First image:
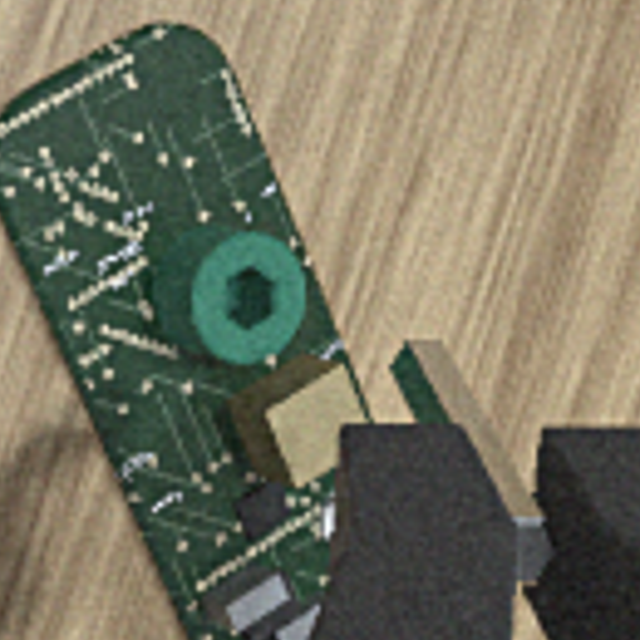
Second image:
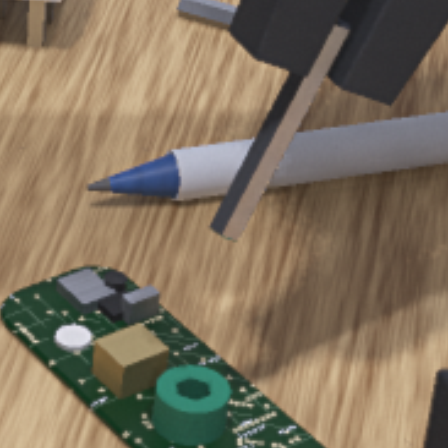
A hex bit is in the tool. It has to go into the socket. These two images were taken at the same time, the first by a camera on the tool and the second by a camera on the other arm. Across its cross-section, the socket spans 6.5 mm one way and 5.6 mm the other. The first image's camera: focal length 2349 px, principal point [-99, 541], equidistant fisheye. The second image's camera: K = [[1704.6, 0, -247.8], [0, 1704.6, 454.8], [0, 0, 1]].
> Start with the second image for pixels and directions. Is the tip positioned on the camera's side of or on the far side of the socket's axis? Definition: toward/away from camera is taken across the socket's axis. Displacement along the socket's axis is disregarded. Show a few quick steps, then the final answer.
The second image: tip at [223, 233], socket at [193, 387]
The first image: tip at [421, 367], socket at [251, 299]
Let g be the gap along the axis, d the offset away from the second image's camera, and s the offset to the right in the second image
s ≈ 1.3 mm
In the second image it looks 25.7 mm out along the axis: 0.77 g + 0.64 d = 25.7
In the first image it looks 2.3 mm across the axis (down is positive): 1.0 d - 0.04 s = 2.3
Solving: g = 31.4 mm, d = 2.4 mm
Final answer: far side
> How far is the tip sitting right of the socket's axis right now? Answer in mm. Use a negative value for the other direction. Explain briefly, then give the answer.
Tip at [223, 233], socket at [193, 387]
Gap along the axis ≈ 31.5 mm
Pushed straight in, it lands at [202, 379]
Its miss has a component of 7.7 px right
Scale that way ≈ 5.83 px/mm
Offset = 7.7 / 5.83 = 1.3 mm
Final answer: 1.3
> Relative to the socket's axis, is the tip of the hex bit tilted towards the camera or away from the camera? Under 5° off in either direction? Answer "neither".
towards
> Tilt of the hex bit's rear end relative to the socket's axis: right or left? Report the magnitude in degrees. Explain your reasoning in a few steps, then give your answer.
Tip at [223, 233]
20 mm back along its center line: [281, 123]
If it were straight, that would be at [239, 128]
The difference has a component of 42.0 px right
At about 6.55 px/mm, that's 42.0 / 6.55 = 6.4 mm
Its rear end leans asin(6.4 / 20) = 19° that way, so its tip points left
Final answer: 19° right
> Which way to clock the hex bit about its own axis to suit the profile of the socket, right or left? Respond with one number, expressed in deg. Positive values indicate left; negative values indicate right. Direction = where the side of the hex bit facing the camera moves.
-24
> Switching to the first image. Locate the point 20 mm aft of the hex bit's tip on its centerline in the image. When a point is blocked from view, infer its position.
[469, 456]
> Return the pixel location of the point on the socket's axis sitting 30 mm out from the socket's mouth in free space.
[430, 341]
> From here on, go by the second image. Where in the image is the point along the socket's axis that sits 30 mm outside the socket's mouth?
[213, 248]
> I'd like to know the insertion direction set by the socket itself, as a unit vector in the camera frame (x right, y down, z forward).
[0.07, 0.74, 0.67]
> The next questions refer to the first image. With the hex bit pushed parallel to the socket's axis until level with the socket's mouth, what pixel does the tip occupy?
[234, 319]
